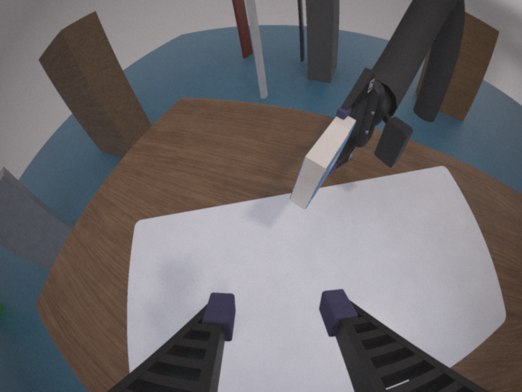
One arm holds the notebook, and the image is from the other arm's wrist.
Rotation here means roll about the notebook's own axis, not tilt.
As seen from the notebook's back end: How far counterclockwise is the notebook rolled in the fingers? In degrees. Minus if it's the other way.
+9
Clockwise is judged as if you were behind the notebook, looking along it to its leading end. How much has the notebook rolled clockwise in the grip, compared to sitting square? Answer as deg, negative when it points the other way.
-9
